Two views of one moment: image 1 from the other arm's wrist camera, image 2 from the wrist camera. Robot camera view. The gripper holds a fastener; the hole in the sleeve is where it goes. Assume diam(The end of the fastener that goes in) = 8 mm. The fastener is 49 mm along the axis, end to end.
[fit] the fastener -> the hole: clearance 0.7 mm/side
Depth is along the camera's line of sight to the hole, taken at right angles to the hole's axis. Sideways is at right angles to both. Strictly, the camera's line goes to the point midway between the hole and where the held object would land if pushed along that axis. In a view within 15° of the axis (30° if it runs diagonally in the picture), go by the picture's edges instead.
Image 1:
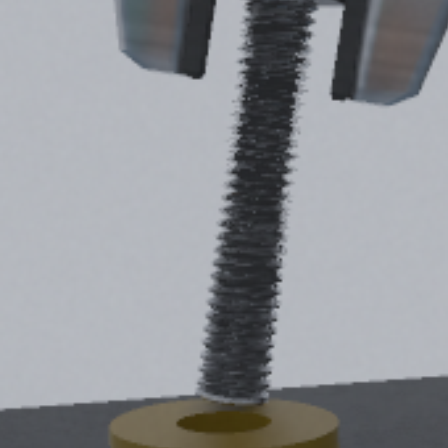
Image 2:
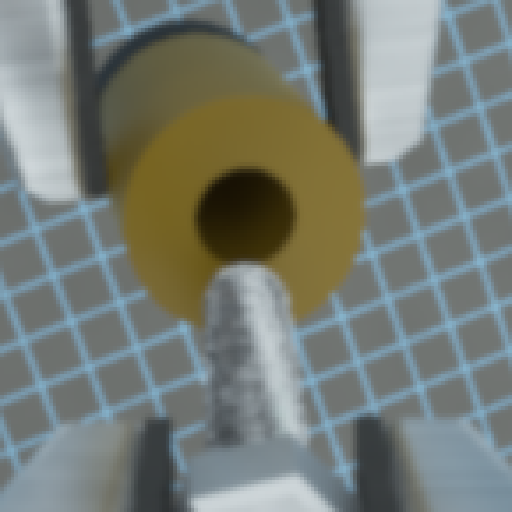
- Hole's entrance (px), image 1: (223, 422)
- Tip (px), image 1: (231, 398)
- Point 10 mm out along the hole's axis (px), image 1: (221, 322)
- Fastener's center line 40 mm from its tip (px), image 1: (279, 19)
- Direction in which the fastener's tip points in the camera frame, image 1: [-0.12, 0.99, 0.05]
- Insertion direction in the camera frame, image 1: [0.03, 1.00, 0.06]
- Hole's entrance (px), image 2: (245, 217)
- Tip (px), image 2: (246, 303)
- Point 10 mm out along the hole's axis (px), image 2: (265, 250)
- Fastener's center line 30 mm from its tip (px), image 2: (256, 448)
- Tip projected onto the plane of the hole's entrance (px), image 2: (244, 301)
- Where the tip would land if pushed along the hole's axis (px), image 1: (231, 404)

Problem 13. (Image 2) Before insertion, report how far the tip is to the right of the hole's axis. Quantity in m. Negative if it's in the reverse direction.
-0.0039

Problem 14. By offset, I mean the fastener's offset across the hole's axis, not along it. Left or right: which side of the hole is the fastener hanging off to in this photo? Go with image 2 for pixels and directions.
left

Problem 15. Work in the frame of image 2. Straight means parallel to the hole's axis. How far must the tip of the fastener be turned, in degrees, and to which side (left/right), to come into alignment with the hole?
8 degrees, left

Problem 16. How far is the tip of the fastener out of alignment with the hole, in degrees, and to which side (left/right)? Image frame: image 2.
8 degrees, right

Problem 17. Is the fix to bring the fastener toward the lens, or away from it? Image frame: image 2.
Toward the lens, 7.0 mm.

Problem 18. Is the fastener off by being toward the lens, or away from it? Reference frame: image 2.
Away from the lens, 7.0 mm.

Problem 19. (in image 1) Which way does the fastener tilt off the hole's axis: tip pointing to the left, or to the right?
Left

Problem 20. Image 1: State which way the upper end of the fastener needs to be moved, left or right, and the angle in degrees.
Left, 9 degrees

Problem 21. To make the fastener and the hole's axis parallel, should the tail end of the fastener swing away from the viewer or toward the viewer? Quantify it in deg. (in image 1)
Toward, 1°

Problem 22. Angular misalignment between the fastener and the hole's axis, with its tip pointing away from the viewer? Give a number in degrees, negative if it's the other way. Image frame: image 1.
-1
